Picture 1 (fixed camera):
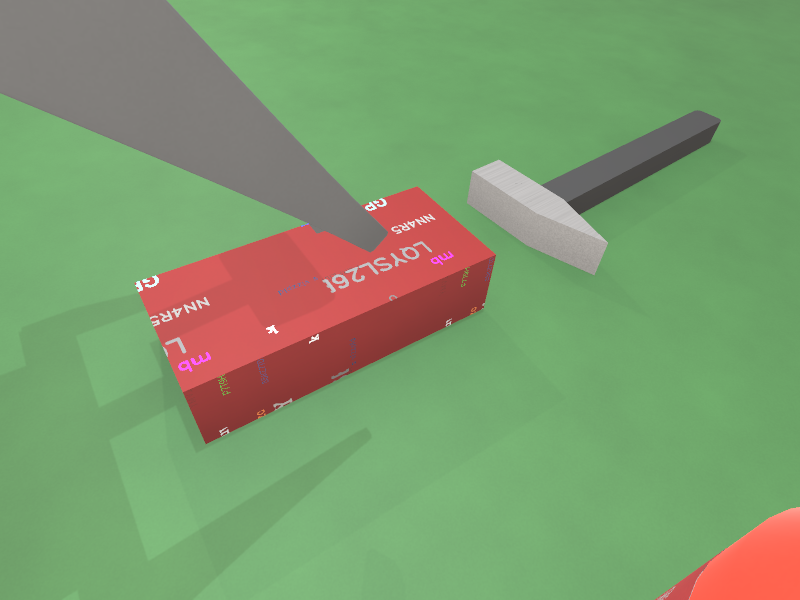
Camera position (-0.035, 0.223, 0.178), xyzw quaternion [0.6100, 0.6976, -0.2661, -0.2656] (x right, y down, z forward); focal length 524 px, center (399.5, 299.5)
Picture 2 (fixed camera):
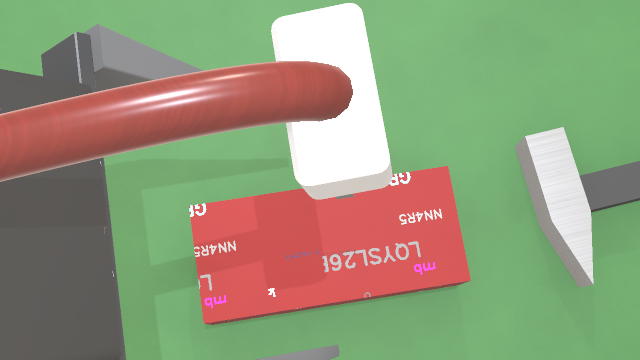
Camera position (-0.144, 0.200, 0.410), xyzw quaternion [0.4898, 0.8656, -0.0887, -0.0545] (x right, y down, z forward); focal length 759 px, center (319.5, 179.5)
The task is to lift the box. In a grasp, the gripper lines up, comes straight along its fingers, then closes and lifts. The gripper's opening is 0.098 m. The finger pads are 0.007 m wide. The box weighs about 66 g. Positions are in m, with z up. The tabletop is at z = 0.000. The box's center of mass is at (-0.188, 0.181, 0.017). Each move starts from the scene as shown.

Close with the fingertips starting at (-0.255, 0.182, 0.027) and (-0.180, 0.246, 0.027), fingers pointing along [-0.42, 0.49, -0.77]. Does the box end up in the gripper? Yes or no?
Yes

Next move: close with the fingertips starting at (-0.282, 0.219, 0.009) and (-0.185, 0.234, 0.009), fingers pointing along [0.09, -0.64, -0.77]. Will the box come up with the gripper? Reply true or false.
false

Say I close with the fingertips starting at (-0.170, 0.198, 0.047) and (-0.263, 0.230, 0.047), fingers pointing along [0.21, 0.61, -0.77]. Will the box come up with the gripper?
No

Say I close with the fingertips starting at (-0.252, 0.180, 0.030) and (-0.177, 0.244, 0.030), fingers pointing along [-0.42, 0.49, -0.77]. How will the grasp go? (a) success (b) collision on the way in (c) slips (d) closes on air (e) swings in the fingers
a
